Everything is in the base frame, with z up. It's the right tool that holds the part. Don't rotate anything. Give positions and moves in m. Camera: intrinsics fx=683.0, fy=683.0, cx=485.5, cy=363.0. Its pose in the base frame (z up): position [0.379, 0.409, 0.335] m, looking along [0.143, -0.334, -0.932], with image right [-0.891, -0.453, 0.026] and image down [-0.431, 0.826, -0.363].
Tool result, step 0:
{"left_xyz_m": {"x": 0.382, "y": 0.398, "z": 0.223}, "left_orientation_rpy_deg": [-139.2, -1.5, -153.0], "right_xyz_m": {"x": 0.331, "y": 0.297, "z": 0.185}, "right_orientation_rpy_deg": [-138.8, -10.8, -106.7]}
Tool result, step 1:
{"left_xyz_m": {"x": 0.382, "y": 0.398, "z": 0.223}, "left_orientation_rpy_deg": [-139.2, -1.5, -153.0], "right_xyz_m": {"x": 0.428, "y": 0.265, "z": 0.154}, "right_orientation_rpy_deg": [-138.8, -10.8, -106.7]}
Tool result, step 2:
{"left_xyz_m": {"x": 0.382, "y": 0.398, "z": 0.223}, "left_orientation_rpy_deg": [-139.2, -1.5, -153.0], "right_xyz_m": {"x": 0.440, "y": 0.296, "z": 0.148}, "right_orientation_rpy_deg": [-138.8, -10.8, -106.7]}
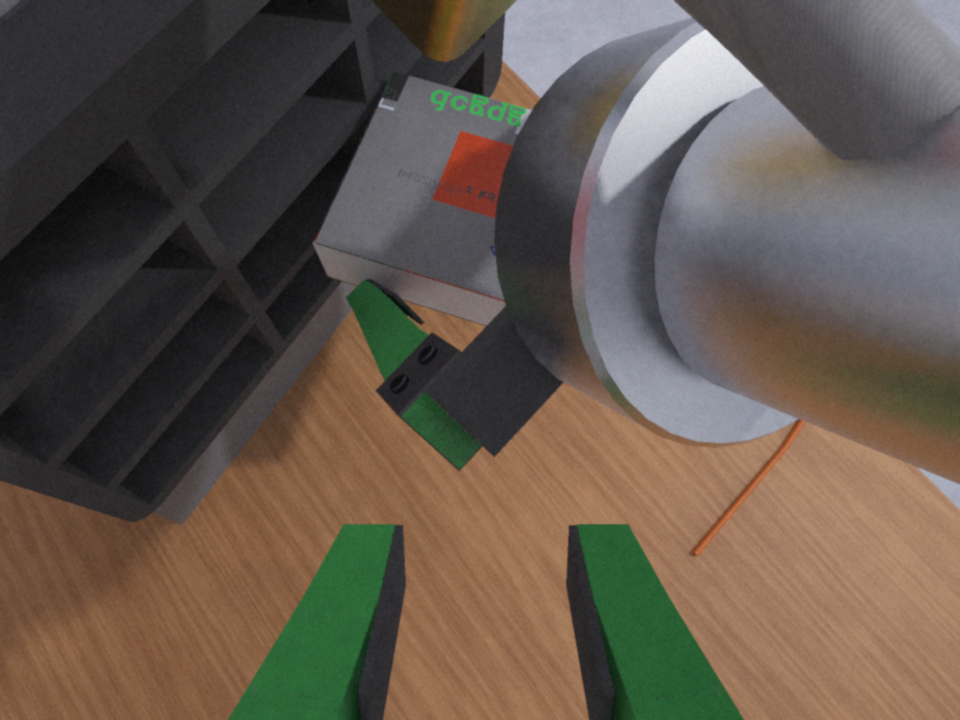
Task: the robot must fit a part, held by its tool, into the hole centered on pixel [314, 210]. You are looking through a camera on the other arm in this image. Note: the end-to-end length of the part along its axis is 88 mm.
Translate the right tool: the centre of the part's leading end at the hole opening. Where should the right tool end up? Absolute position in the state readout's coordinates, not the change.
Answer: {"x": 0.451, "y": 0.310, "z": 0.139}

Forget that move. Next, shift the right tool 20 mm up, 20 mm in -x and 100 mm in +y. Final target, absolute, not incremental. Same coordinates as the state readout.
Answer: {"x": 0.420, "y": 0.396, "z": 0.168}
